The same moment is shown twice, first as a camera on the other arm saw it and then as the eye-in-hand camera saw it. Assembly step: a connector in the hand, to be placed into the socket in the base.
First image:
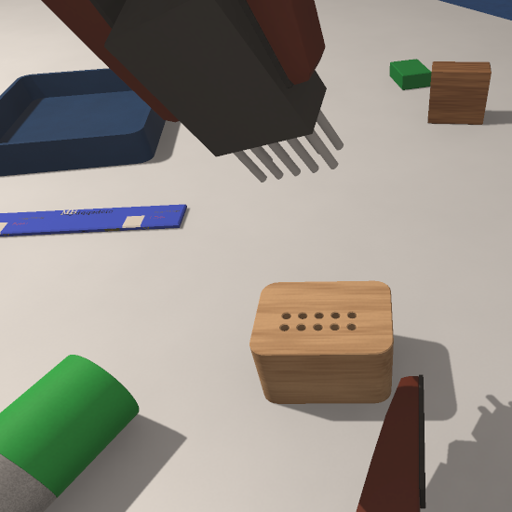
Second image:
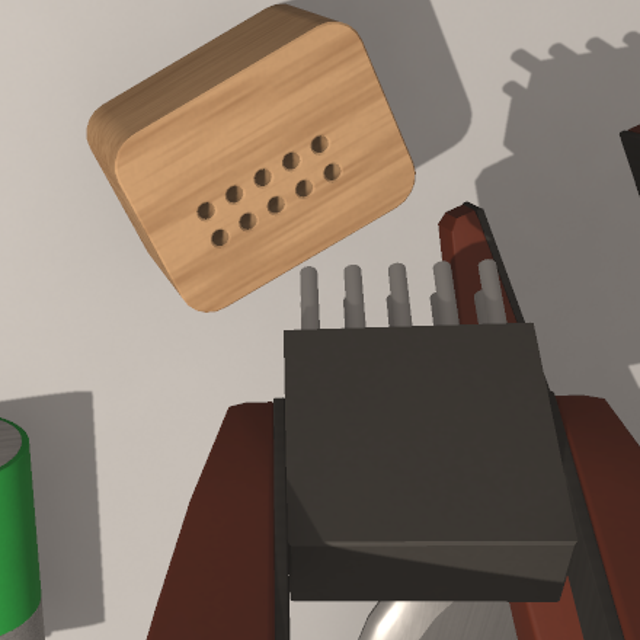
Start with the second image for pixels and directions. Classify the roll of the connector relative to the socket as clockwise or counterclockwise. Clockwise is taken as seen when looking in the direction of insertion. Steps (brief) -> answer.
Across its tip, its midline runs from [300, 287] to [493, 280]
Matched to the socket, that would run from [306, 307] to [491, 258]
So it's rolled about 19° clockwise
So: Clockwise
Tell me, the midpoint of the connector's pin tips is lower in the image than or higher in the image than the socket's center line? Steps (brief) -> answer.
Tip at [395, 284], socket at [270, 191]
Gap along the axis ≈ 48.4 mm
Pushed straight in, it lands at [265, 182]
Its miss has a component of 9.4 px up in the image
Scale that way ≈ 6.3 px/mm
Offset = 9.4 / 6.3 = 1.5 mm
So: Higher
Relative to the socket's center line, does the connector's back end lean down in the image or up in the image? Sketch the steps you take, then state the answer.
Tip at [395, 284]
30 mm back along its center line: [418, 496]
If it were straight, that would be at [526, 386]
The difference has a component of 123.5 px down in the image
At about 9.14 px/mm, that's 123.5 / 9.14 = 13.5 mm
Its back end leans asin(13.5 / 30) = 27° that way, so its tip points up in the image
So: Down
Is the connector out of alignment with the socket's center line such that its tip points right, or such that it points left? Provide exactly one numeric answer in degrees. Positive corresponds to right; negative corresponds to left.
15
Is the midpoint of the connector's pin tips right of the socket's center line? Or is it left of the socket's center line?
Left
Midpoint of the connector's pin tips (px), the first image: [300, 163]
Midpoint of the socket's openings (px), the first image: [318, 320]
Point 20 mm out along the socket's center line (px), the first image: [312, 268]
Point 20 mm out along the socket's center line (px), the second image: [316, 228]
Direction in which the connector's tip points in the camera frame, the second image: [0.08, -0.76, 0.64]
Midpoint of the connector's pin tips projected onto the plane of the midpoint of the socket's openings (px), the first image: [319, 317]
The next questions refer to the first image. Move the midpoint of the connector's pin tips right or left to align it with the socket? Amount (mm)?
Left, 0.2 mm
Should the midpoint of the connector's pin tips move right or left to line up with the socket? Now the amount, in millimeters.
Left, 0.2 mm
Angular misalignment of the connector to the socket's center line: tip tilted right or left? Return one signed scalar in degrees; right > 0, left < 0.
28
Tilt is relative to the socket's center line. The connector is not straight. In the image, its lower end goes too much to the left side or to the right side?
right
